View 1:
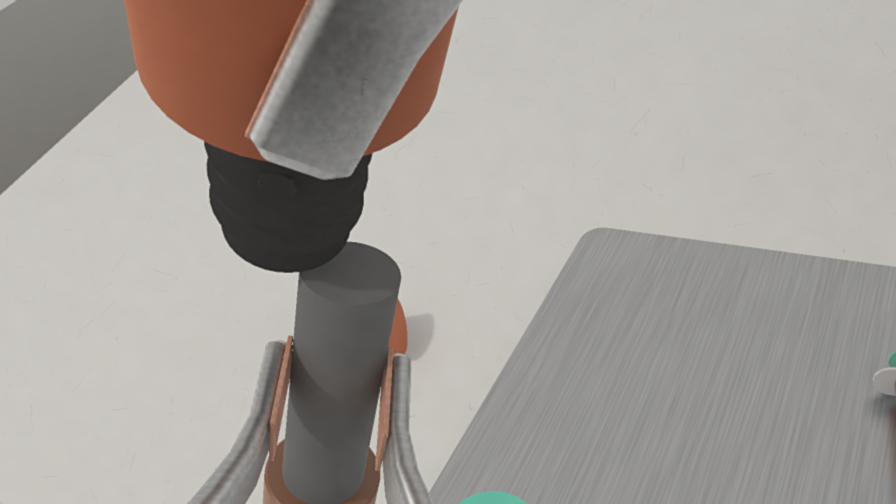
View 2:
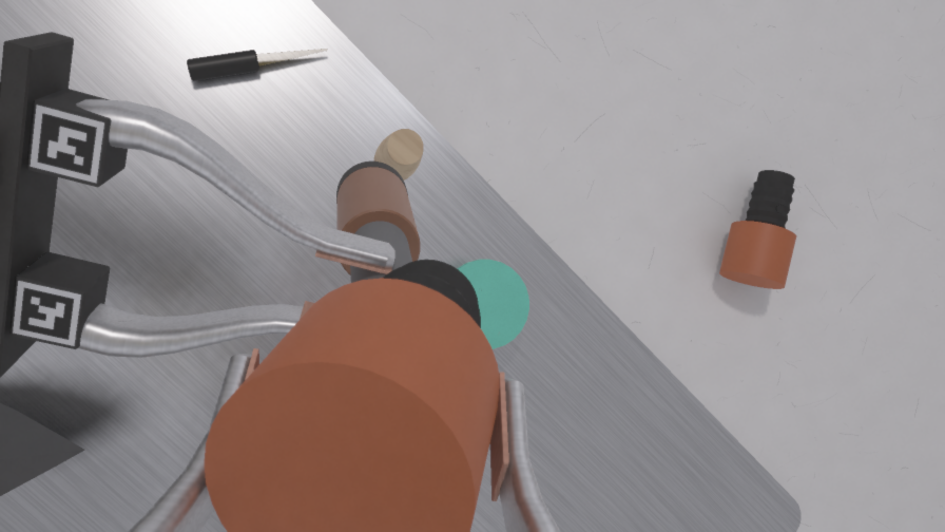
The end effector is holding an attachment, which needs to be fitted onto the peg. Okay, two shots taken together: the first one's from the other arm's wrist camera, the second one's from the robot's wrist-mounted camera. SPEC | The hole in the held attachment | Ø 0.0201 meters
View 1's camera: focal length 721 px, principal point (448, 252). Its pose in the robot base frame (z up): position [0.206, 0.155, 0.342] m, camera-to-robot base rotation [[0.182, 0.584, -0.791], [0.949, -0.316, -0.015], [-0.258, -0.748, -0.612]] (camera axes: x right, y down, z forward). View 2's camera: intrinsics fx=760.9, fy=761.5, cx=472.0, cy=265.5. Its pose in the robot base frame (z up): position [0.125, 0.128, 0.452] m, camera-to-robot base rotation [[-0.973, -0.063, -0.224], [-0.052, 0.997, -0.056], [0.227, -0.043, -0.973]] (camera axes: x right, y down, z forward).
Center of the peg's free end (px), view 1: (351, 271)
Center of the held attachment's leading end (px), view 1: (287, 220)
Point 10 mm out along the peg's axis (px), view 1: (357, 226)
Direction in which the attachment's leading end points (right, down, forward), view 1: [-0.20, 0.58, 0.79]
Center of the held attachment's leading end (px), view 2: (430, 305)
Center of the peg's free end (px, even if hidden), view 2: (391, 336)
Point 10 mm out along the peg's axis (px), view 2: (393, 356)
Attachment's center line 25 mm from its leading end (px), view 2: (407, 350)
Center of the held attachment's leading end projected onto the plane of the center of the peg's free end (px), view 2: (428, 296)
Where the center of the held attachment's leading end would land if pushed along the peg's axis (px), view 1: (285, 243)
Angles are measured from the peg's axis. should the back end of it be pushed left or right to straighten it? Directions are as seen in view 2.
right
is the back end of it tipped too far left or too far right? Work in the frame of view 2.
left
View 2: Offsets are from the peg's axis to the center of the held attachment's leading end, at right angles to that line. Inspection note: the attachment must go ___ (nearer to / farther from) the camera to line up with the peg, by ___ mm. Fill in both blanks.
Farther from, 9.0 mm
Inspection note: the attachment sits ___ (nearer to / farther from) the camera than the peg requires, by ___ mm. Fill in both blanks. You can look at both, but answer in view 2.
Nearer to, 9.0 mm
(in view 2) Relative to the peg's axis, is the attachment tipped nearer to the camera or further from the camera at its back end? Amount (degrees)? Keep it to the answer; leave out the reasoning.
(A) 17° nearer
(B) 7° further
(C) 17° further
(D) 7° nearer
D
